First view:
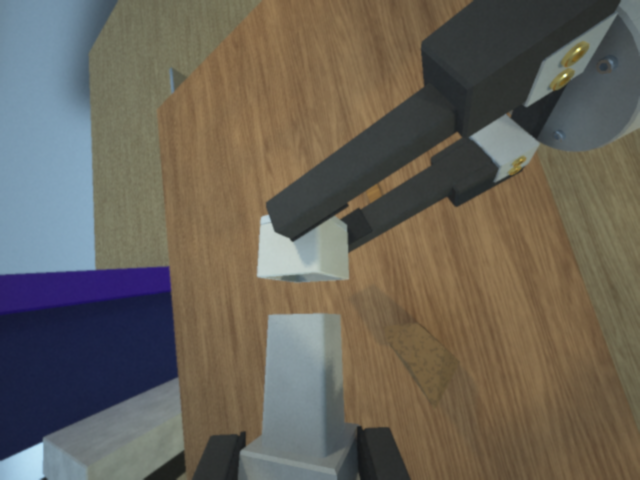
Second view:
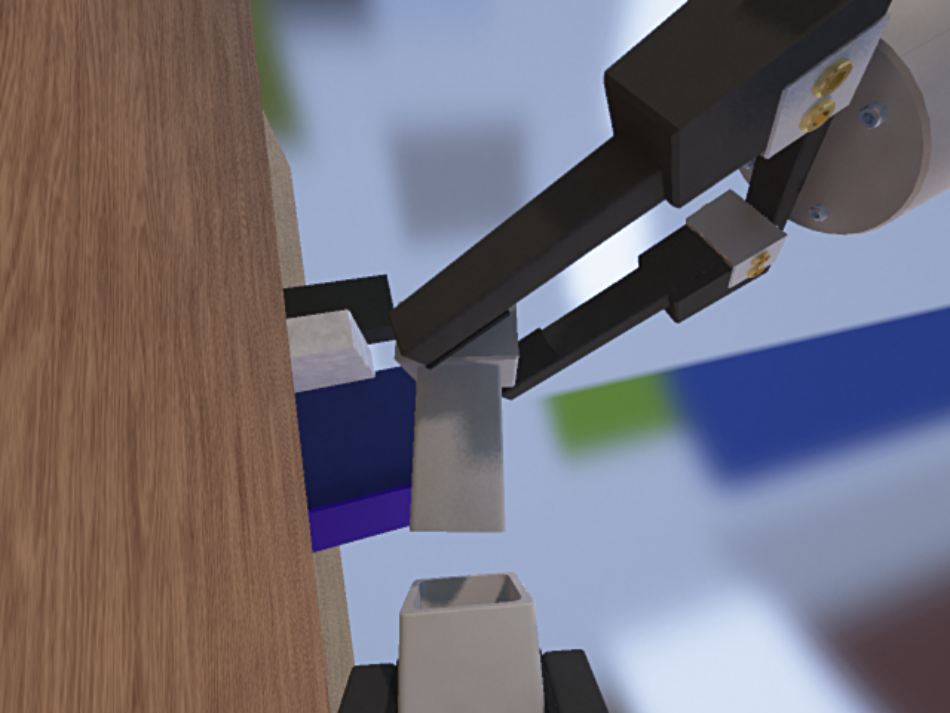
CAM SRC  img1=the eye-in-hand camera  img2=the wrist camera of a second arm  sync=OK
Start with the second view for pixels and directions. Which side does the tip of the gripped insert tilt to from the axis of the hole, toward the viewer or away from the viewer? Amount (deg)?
2° away
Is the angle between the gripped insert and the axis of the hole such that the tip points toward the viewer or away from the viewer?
away
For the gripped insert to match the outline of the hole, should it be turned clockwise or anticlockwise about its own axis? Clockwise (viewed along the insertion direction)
anticlockwise
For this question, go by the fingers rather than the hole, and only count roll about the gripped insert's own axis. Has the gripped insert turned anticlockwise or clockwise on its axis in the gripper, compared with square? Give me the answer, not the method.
anticlockwise
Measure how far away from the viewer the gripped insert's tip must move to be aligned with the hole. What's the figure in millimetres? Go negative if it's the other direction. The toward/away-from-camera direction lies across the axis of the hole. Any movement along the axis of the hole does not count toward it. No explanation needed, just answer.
0.5
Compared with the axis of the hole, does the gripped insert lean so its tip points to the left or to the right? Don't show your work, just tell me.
left
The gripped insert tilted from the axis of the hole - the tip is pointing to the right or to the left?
left
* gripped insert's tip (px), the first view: (306, 314)
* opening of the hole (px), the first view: (305, 278)
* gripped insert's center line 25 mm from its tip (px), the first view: (306, 372)
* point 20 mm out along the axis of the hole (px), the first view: (304, 319)
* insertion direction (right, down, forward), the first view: [-0.01, -0.96, 0.27]
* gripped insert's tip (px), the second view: (461, 524)
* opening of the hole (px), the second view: (466, 589)
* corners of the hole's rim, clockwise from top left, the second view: (420, 580), (507, 573), (524, 600), (410, 610)
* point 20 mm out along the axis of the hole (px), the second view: (463, 516)
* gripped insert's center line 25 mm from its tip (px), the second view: (462, 444)
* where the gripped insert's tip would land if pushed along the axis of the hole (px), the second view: (464, 589)
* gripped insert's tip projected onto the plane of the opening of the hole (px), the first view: (306, 278)
